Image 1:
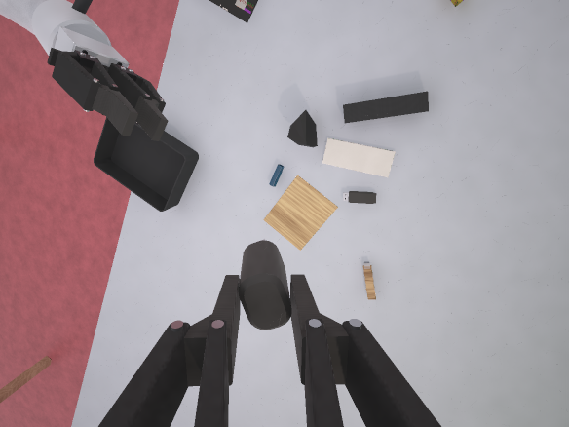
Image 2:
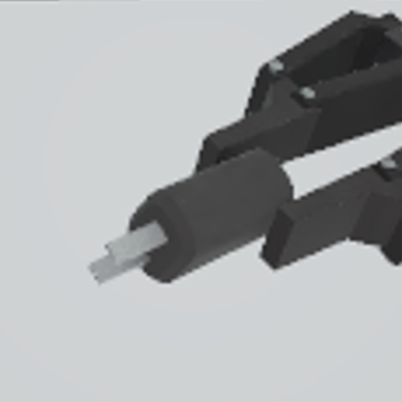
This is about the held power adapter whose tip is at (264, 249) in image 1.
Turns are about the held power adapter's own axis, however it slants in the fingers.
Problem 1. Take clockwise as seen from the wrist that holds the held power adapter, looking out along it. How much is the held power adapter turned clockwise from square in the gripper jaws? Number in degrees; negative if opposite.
-19

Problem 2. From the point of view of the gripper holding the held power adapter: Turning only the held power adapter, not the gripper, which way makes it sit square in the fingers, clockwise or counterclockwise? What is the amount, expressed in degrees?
clockwise, 19 degrees
